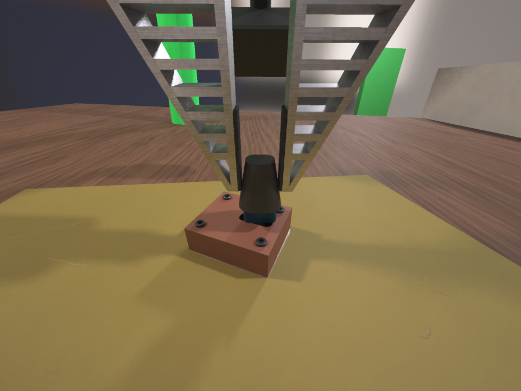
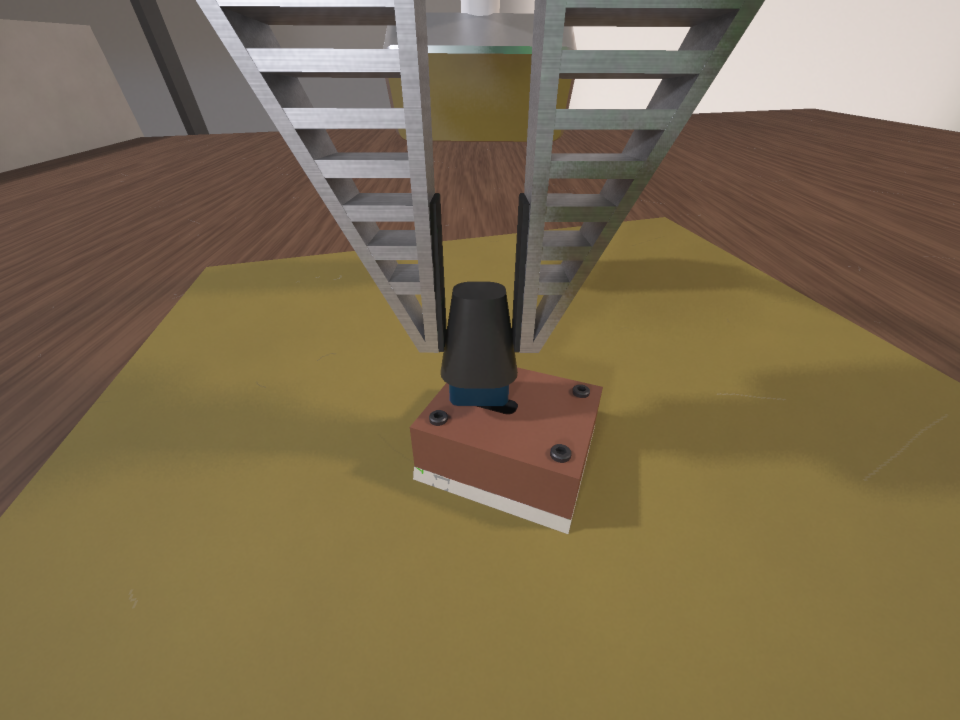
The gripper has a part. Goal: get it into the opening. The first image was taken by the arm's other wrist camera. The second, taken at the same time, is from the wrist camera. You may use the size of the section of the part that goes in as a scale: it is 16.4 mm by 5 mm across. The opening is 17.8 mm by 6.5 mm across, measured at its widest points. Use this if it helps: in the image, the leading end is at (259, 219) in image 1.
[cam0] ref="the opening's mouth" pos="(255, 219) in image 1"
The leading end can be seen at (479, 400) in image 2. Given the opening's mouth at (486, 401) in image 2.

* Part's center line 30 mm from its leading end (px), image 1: (260, 165)
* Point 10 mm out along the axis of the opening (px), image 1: (255, 203)
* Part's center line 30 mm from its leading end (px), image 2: (479, 301)
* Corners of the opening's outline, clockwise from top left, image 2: (462, 387), (520, 402), (513, 416), (452, 400)
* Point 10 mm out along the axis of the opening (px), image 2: (487, 371)
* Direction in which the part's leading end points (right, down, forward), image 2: [0.00, 0.84, 0.54]
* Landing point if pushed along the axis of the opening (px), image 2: (479, 400)
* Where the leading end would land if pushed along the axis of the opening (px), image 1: (259, 219)
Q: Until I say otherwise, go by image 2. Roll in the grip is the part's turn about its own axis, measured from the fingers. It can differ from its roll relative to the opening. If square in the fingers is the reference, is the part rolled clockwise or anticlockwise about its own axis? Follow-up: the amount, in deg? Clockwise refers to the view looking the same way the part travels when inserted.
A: 0.0 degrees
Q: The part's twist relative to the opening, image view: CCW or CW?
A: CCW
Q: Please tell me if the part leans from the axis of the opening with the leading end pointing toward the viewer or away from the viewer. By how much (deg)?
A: 0.0 degrees
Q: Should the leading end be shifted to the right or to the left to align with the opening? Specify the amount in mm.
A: Right, 2.1 mm
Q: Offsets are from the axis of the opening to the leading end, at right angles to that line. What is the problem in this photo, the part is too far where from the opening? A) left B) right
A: A
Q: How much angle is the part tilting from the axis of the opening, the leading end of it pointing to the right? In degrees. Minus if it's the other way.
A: 0.0
